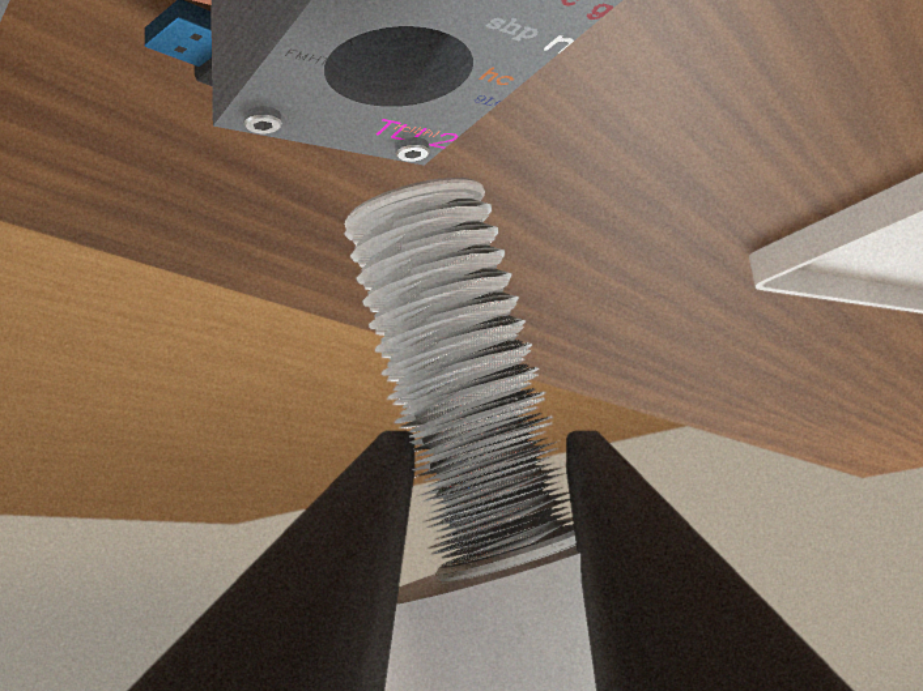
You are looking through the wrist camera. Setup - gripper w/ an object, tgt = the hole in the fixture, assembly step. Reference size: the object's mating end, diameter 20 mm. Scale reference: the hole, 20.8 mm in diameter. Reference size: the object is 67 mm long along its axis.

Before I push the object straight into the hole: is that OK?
No. Swing the object's tail end 10 degrees left and 8 degrees toward the camera, pivoting on its tip. Shift the object 0.0024 m toward the camera. Then push it straight in.
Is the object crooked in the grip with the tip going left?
yes
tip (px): (413, 203)
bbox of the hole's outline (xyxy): [323, 26, 473, 106]
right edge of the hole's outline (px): (473, 62)
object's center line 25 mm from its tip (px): (463, 384)
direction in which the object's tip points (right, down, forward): [-0.27, -0.94, 0.22]
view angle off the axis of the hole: 58 degrees
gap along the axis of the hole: 0.0196 m
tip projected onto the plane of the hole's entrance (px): (401, 77)
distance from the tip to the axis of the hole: 0.0024 m
